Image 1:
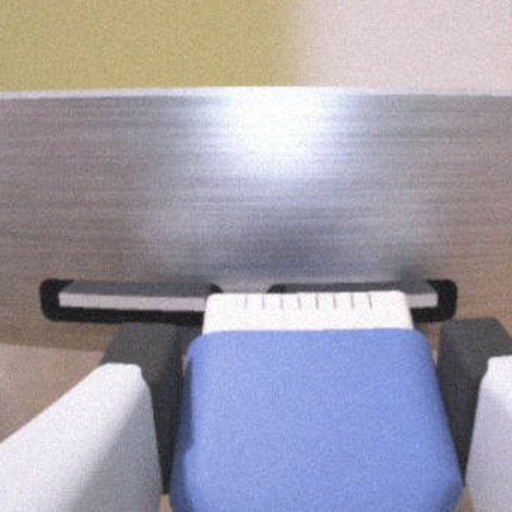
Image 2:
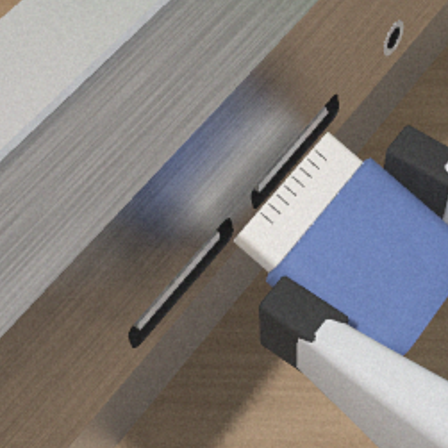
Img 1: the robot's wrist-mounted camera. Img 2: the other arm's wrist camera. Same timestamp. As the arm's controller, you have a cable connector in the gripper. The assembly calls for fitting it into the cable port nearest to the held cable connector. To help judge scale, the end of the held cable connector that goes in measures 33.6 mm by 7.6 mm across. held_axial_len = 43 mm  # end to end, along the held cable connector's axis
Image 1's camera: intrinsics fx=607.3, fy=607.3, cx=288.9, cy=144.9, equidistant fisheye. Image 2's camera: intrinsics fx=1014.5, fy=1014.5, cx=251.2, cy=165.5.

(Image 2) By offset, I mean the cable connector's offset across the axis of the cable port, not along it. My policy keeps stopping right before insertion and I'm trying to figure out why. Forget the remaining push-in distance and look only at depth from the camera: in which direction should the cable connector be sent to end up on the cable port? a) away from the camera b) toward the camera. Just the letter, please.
a

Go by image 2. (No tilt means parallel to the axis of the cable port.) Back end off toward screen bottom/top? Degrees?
Toward screen bottom, 13°

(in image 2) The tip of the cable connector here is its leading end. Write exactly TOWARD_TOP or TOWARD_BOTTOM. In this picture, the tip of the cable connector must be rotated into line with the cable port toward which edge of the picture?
TOWARD_BOTTOM

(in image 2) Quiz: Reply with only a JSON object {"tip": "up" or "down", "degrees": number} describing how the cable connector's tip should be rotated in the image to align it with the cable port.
{"tip": "down", "degrees": 13}

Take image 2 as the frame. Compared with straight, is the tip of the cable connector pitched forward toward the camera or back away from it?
The tip is pitched forward toward the camera.

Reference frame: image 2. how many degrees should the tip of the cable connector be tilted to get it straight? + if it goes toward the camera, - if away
-24°

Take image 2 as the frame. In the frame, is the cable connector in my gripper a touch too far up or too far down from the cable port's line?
down

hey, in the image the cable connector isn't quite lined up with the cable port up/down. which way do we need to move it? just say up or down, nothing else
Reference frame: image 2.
up
